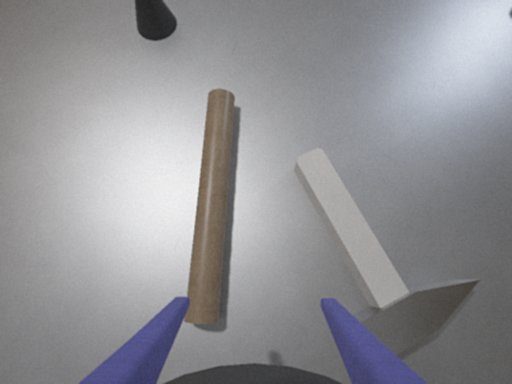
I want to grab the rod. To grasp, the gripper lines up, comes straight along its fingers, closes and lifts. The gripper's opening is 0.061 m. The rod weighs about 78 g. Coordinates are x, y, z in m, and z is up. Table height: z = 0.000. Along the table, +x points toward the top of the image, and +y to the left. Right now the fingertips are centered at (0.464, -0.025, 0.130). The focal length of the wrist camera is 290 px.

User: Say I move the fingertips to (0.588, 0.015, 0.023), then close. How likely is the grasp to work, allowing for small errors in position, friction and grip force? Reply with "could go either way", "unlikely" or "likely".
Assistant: could go either way

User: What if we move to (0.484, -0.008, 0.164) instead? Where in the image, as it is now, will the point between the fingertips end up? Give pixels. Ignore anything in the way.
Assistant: (210, 253)

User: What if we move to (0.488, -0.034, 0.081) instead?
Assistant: (268, 257)

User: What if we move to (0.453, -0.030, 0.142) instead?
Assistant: (267, 334)

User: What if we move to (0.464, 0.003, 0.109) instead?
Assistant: (203, 299)
